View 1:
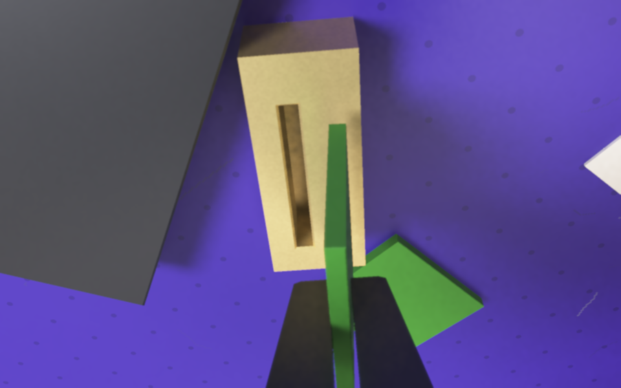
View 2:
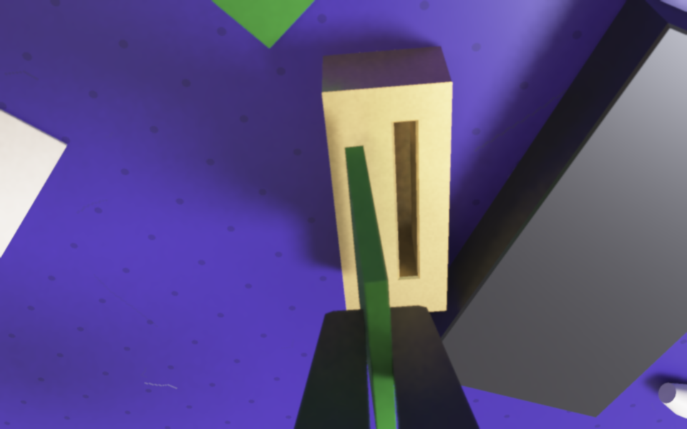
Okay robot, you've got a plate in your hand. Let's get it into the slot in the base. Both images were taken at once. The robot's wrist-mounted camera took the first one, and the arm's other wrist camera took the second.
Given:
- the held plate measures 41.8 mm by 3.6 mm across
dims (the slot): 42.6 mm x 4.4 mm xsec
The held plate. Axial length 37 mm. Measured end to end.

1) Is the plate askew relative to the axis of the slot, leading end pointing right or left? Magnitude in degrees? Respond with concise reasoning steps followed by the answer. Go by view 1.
Leading end at [342, 200]
30 mm back along its center line: [341, 302]
If it were straight, that would be at [351, 301]
The difference has a component of 9.8 px left
At about 5.29 px/mm, that's 9.8 / 5.29 = 1.9 mm
Its tail end leans asin(1.9 / 30) = 4° that way, so its leading end points right
=> right, 4 degrees
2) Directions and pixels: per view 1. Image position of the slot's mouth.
[297, 183]
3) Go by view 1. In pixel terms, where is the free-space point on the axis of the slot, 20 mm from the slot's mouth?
[297, 241]
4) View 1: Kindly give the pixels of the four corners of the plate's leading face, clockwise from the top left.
[328, 123], [346, 122], [353, 264], [338, 265]
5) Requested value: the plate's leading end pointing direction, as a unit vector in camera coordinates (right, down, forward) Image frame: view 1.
[0.05, -0.63, 0.77]
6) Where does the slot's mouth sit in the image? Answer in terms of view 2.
[407, 207]
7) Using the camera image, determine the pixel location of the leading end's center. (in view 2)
[360, 230]
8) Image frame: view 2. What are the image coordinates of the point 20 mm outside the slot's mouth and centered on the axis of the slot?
[416, 271]
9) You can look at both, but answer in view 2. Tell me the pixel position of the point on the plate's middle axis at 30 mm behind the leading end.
[377, 340]
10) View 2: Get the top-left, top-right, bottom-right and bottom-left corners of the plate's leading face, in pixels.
[344, 146], [363, 144], [374, 298], [358, 300]
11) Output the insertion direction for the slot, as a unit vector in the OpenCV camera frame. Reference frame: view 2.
[-0.02, -0.63, 0.78]
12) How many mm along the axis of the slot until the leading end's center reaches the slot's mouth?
7.0 mm
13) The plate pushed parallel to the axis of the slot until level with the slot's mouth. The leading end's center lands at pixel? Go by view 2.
[359, 209]
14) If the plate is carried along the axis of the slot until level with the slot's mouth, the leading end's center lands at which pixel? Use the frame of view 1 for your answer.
[340, 182]
